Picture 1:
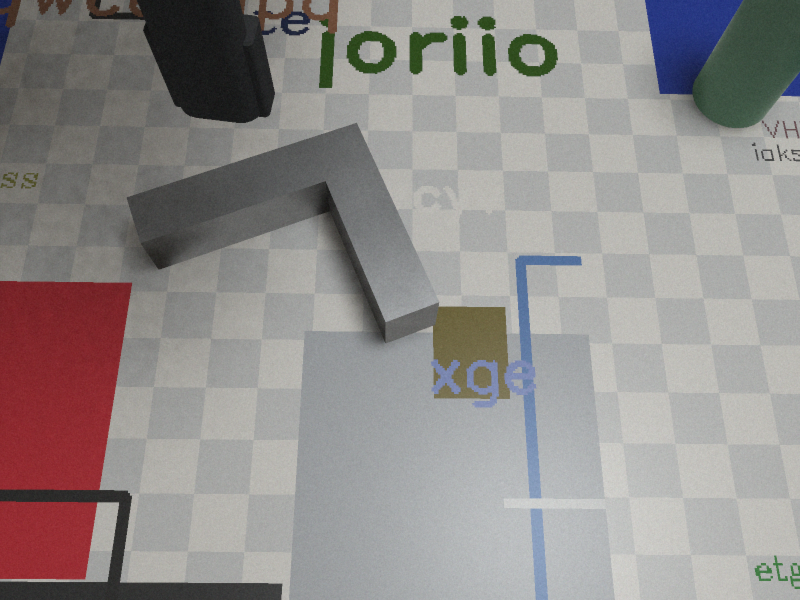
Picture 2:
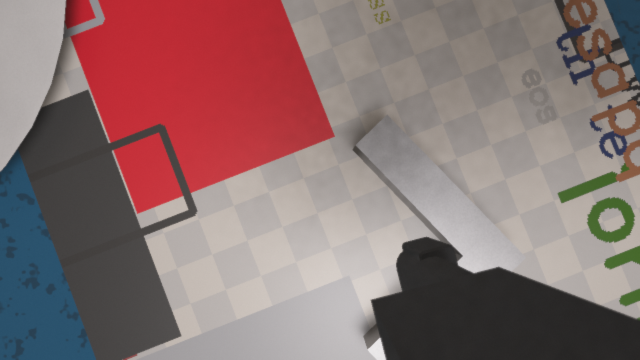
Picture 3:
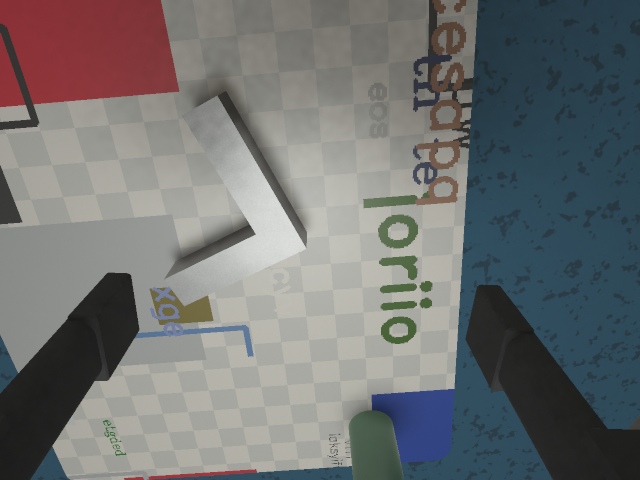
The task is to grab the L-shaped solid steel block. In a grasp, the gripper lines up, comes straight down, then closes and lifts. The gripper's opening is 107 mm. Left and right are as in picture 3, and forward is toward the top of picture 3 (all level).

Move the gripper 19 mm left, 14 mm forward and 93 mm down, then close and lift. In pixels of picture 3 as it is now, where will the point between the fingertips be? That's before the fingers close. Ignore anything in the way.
(269, 181)

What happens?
It's held firmly, and lifts cleanly.
